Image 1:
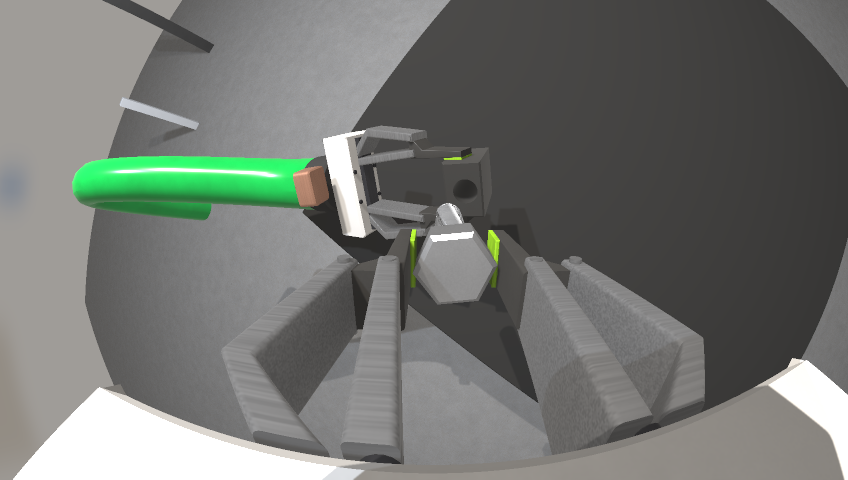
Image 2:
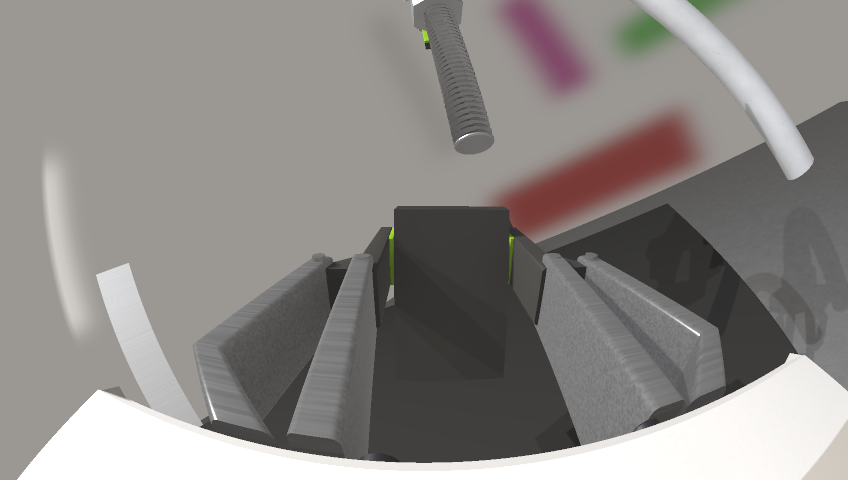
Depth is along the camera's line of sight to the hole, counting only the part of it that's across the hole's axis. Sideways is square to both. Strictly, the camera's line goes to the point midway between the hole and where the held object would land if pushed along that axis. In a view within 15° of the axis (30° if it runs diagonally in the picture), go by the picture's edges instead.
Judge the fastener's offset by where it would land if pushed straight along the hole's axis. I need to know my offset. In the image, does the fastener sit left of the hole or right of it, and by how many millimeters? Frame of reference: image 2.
Right of it, 11.8 mm
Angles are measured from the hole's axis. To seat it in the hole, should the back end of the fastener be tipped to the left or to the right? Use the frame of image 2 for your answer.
right
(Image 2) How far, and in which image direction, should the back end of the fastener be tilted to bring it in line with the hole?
9.9° to the right
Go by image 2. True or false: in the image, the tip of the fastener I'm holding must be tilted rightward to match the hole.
False
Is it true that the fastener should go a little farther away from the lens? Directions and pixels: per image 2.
Yes
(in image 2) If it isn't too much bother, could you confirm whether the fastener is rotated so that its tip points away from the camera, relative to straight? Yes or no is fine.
No
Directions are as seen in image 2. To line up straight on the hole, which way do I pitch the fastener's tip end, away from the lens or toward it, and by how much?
Away from the lens, 13.6°
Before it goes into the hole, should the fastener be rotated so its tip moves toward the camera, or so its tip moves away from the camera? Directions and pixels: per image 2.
It should be rotated so its tip moves away from the camera.
